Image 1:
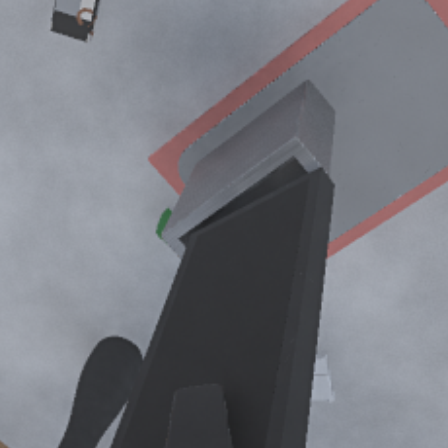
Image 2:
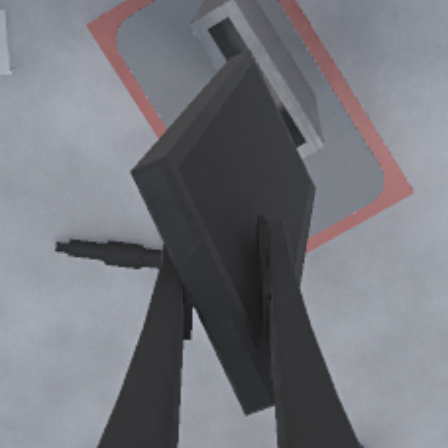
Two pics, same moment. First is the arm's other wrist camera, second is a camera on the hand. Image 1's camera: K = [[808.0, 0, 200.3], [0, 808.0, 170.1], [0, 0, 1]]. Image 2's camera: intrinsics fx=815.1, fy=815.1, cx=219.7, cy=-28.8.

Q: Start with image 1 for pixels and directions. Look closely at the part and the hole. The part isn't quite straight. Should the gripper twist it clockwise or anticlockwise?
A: anticlockwise
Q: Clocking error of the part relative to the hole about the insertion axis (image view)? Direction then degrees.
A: CW 6 deg
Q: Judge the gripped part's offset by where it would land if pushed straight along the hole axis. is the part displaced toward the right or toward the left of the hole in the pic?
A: toward the right
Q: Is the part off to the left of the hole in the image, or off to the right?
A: It's off to the right.
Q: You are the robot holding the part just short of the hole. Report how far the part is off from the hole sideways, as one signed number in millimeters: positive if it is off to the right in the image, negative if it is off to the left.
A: +6 mm
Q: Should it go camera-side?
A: No.
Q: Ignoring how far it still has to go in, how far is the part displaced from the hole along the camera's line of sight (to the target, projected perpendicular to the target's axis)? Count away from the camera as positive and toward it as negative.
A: -8 mm
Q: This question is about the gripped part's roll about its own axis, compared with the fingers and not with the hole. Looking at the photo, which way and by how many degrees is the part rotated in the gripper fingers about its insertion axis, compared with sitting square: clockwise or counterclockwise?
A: counterclockwise, 26°
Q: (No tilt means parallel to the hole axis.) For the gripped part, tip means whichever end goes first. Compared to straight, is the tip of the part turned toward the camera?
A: Yes
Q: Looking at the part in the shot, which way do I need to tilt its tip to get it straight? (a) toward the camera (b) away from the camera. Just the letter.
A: b
